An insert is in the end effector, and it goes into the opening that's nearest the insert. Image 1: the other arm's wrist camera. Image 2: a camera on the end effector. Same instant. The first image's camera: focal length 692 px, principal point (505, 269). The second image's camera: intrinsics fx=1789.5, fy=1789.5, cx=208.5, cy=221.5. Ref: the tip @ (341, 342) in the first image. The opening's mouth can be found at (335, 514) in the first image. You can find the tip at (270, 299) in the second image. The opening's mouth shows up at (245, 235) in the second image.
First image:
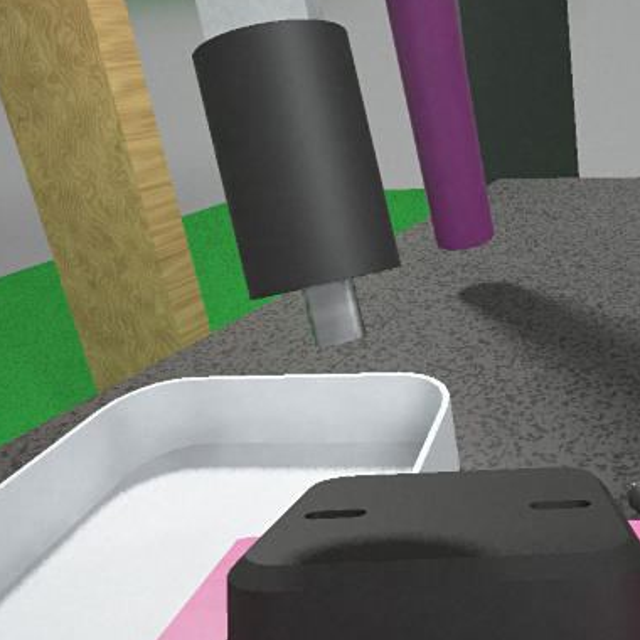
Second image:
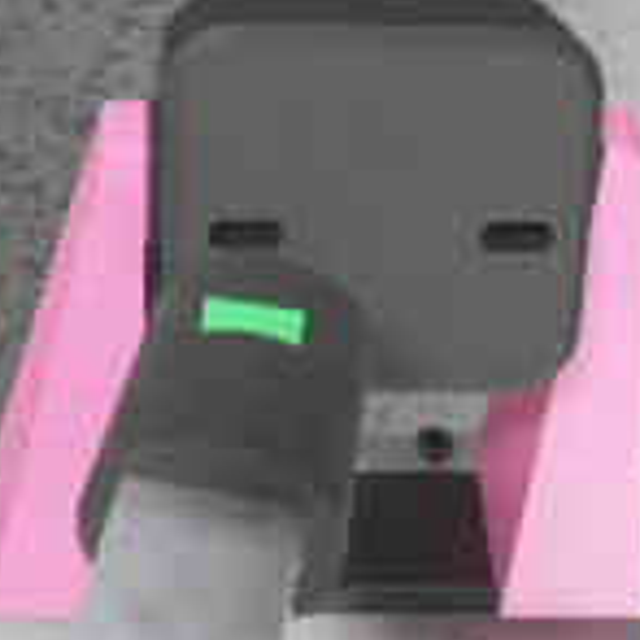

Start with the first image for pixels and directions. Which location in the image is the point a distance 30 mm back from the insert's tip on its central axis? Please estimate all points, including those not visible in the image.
(278, 76)

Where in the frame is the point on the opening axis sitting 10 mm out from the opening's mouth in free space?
(333, 420)

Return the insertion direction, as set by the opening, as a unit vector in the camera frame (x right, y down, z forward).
[0.04, 1.00, -0.05]

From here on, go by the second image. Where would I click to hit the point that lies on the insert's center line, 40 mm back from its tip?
(191, 603)

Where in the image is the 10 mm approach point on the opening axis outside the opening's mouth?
(253, 277)

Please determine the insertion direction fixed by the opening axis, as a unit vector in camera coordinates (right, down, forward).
[-0.04, -0.34, 0.94]

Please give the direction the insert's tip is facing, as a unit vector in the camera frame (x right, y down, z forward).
[0.15, -0.40, 0.90]

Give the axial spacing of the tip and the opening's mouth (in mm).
18.2 mm

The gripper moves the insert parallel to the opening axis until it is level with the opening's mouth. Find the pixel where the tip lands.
(254, 220)

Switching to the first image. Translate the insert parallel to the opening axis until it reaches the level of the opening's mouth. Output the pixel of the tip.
(345, 509)

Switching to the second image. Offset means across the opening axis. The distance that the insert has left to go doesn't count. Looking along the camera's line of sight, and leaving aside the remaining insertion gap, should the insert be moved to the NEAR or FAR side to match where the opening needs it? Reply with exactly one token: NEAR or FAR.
FAR

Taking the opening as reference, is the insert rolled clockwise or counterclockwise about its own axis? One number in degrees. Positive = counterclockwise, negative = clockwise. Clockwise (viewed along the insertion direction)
-5

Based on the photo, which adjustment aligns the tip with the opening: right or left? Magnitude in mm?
Left, 1.0 mm

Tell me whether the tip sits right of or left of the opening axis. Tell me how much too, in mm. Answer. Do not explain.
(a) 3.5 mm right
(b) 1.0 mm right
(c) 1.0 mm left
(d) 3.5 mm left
b

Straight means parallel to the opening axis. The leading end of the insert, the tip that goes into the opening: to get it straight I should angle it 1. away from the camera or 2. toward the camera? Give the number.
1

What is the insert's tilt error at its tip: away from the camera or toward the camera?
The tip is off by 2° toward the camera.

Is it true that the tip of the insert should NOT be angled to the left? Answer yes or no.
no

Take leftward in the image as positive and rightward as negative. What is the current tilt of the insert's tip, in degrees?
-11°
